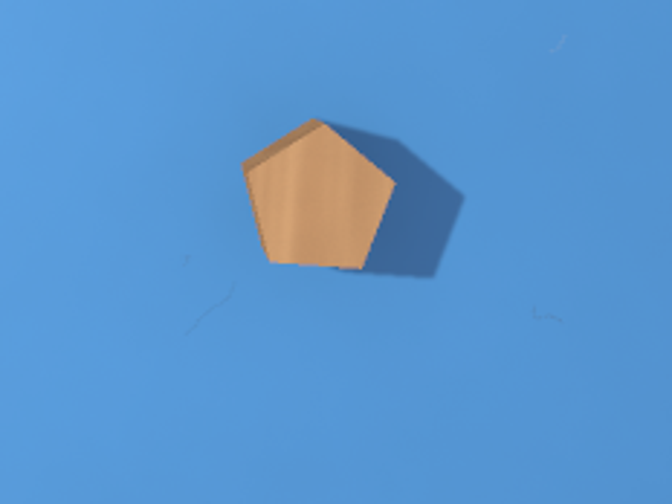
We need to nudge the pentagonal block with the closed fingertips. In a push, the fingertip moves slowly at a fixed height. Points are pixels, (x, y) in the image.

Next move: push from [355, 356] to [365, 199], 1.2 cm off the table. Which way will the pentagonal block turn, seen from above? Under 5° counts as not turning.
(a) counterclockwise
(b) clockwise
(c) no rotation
a
